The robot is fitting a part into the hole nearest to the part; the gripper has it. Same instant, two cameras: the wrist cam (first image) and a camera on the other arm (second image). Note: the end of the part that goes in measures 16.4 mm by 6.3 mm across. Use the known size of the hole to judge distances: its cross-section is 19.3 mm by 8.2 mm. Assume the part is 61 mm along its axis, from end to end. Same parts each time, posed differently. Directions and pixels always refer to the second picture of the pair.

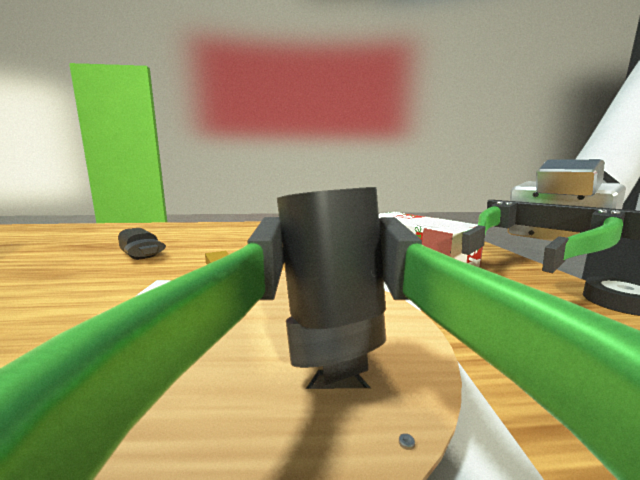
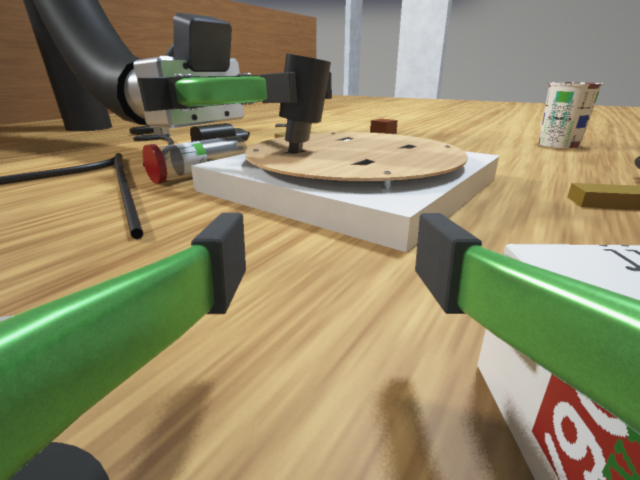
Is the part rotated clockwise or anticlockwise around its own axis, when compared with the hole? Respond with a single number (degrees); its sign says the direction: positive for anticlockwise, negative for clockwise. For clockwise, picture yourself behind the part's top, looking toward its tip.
22.1
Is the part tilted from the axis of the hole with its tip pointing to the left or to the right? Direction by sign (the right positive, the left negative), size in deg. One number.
-9.7
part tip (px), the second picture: (295, 151)
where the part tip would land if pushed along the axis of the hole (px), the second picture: (295, 152)
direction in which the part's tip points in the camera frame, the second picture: [-0.17, 0.90, 0.41]

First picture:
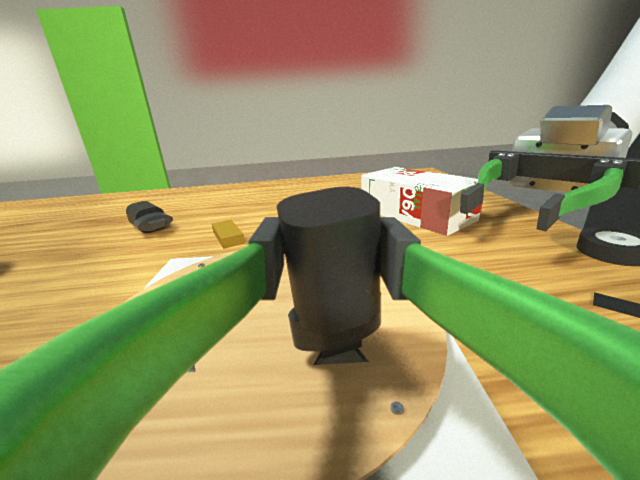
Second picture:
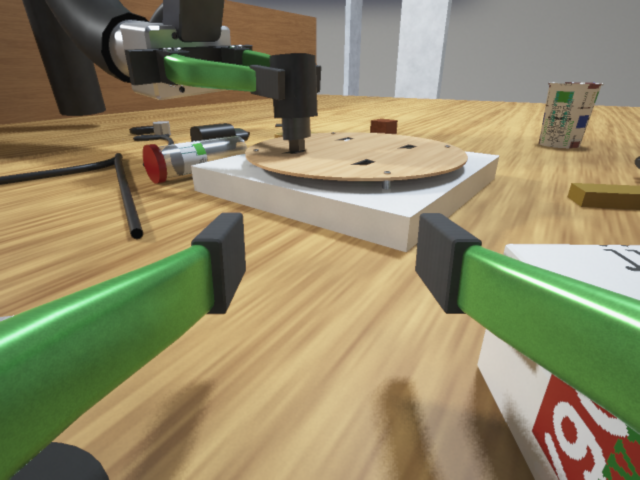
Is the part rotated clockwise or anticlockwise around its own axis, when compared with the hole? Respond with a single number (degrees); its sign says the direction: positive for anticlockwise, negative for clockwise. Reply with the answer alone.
15.5
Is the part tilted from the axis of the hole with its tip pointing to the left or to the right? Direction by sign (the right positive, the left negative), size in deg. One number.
2.1
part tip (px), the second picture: (298, 150)
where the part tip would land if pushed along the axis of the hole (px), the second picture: (298, 152)
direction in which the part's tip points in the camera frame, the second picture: [0.04, 0.94, 0.35]
